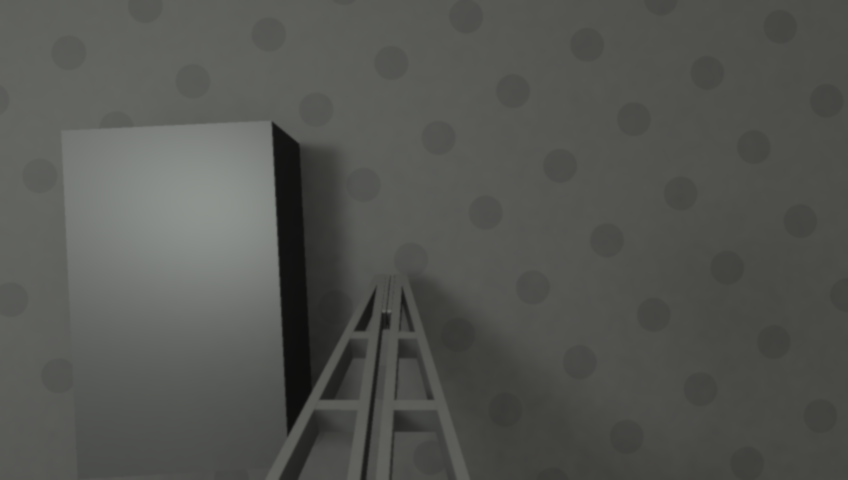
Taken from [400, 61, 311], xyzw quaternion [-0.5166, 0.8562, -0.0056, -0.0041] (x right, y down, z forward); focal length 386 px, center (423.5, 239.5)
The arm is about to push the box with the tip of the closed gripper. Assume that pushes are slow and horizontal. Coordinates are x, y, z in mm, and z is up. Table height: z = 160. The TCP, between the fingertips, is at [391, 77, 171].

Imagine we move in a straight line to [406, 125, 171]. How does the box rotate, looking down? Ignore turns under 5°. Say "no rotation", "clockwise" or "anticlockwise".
clockwise

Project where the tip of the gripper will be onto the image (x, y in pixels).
[254, 308]

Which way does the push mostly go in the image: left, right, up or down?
left
